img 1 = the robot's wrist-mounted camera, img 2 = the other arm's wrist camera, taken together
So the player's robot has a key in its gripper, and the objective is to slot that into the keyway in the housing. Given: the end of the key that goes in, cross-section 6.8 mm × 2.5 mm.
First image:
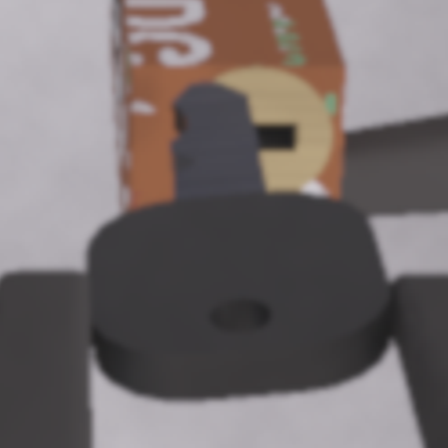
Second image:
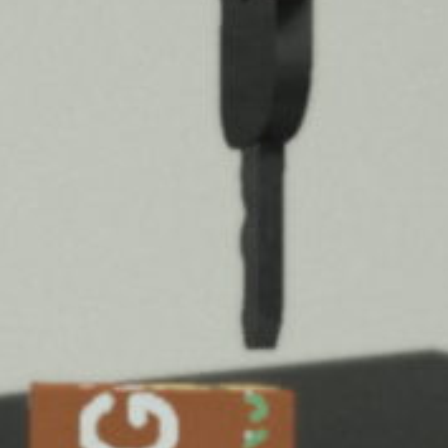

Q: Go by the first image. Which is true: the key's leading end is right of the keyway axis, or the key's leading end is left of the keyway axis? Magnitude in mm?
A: 3.5 mm left
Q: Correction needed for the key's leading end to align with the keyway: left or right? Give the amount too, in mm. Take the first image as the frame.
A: 3.5 mm right
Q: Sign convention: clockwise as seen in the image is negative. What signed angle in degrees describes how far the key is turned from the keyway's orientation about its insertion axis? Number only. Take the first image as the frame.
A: 7
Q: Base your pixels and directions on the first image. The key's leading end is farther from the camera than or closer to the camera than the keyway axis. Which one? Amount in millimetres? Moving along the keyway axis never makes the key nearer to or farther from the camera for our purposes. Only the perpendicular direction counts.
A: 6.3 mm closer
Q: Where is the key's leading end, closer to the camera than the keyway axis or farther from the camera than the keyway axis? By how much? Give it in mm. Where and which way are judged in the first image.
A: 6.3 mm closer
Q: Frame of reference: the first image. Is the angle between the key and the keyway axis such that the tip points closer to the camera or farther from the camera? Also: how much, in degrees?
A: 0°
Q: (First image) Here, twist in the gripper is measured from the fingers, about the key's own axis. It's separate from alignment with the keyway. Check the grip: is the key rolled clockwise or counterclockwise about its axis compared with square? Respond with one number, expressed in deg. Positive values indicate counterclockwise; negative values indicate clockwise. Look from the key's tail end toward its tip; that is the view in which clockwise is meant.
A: 7
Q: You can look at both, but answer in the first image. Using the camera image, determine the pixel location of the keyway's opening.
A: x=255, y=136
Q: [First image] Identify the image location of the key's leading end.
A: x=204, y=95
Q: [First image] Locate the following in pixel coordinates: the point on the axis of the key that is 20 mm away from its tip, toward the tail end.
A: x=223, y=218
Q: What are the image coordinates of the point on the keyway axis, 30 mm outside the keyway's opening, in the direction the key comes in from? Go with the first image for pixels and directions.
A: x=295, y=335
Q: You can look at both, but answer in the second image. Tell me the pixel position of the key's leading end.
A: x=260, y=350
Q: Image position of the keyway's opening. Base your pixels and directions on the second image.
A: x=209, y=387
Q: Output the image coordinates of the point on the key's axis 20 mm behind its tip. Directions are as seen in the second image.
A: x=262, y=142
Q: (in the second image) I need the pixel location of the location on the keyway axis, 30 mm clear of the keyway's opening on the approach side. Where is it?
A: x=212, y=65
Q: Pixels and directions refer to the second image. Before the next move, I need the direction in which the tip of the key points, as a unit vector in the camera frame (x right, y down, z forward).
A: [-0.02, 1.00, -0.04]
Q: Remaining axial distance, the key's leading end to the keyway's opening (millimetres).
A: 3.5 mm
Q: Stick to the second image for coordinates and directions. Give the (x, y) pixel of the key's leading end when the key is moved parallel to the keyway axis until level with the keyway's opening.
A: x=259, y=386
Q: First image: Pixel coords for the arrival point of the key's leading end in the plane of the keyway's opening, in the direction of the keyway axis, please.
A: x=201, y=77
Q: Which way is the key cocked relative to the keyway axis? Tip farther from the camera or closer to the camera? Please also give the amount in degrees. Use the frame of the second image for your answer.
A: 0°
